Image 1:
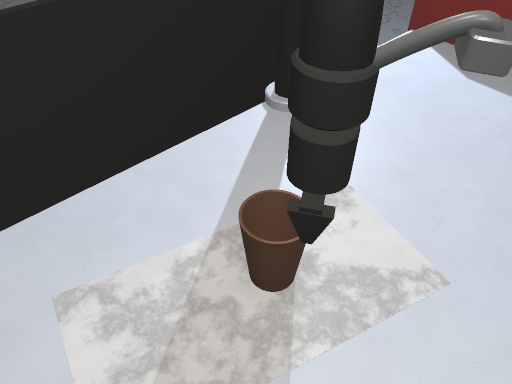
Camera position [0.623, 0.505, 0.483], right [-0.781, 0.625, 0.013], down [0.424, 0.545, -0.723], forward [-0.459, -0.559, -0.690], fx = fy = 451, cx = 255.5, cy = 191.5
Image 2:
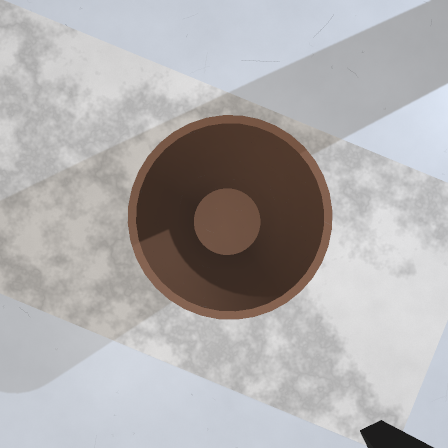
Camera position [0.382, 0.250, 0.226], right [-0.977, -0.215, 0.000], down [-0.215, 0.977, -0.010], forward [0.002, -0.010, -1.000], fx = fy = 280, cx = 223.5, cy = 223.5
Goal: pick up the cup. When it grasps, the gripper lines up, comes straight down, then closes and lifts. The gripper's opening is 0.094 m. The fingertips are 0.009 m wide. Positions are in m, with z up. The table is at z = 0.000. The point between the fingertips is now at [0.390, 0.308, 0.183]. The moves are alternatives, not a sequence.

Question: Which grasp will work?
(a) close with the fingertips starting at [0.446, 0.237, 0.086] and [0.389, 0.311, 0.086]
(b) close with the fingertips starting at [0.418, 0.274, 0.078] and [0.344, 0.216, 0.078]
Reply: (b)
